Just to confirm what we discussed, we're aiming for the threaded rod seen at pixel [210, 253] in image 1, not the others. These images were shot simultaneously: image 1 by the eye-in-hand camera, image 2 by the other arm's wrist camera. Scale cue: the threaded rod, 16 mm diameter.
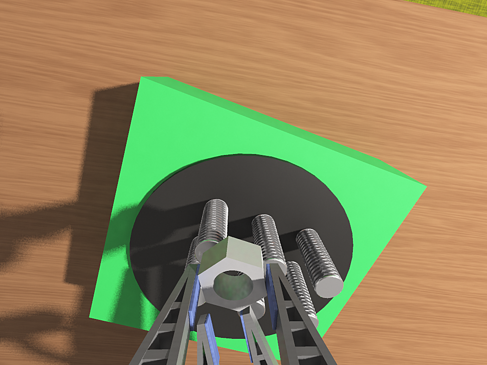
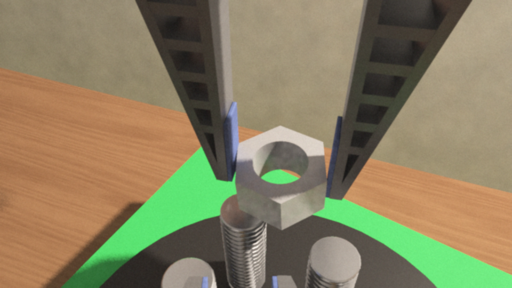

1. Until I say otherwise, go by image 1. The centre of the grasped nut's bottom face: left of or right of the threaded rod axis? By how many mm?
Right, 11.6 mm
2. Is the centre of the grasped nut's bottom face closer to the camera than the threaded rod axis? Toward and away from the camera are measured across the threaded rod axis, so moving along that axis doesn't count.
Yes
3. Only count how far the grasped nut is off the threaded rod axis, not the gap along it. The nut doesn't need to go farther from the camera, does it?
Yes, it does.
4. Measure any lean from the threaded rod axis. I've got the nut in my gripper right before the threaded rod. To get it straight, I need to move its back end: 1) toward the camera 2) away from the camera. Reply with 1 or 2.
1
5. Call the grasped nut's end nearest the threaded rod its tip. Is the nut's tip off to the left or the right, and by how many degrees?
The right, 2°
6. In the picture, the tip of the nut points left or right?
right
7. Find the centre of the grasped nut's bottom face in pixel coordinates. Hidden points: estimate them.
(234, 262)
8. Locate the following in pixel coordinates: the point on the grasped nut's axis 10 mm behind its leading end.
(233, 279)
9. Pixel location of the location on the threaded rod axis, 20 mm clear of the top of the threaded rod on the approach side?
(205, 284)
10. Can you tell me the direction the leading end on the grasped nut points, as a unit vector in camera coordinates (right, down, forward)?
[0.01, -0.41, 0.91]
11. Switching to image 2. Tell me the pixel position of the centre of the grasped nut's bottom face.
(281, 189)
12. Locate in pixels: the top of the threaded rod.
(243, 210)
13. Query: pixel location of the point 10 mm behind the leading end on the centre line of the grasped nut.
(280, 169)
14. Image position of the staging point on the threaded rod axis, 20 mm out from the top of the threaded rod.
(241, 170)
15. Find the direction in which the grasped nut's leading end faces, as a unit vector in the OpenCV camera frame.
[0.06, 0.68, 0.73]
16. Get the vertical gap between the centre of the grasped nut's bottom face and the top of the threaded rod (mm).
10.1 mm
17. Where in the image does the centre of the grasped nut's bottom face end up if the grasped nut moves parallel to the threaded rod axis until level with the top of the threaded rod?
(280, 208)
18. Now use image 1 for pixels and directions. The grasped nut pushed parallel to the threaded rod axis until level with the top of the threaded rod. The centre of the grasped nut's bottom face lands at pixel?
(234, 248)
